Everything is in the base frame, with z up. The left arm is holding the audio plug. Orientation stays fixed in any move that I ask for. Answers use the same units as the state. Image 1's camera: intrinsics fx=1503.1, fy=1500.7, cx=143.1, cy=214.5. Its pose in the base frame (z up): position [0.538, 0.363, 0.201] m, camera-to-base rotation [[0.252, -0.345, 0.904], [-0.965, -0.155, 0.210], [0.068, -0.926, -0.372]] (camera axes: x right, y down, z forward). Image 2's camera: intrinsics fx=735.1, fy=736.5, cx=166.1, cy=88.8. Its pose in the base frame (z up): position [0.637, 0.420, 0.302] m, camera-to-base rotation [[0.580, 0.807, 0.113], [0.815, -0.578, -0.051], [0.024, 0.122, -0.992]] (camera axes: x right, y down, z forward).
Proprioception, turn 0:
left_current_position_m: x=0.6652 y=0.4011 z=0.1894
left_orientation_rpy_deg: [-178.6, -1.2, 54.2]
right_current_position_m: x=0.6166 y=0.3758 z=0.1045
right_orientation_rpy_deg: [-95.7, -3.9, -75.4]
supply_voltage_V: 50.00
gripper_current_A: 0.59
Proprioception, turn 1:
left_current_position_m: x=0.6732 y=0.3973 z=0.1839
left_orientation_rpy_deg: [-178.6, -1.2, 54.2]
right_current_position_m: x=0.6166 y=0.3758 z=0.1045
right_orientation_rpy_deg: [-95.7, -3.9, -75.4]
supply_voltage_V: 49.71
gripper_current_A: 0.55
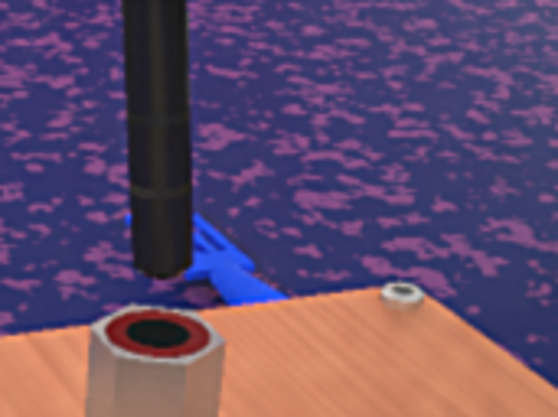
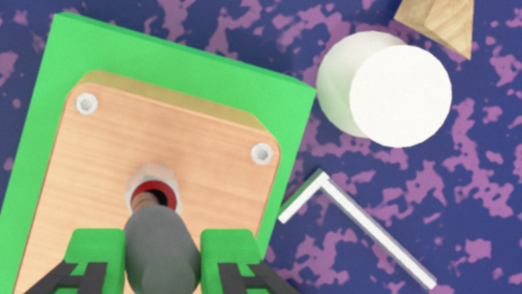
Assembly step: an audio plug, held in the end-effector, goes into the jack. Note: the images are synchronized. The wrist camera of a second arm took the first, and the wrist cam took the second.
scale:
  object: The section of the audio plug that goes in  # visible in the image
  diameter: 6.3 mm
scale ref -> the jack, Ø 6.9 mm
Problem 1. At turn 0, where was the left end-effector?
x=0.6652 y=0.4011 z=0.1894
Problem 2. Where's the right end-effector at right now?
x=0.6166 y=0.3758 z=0.1045
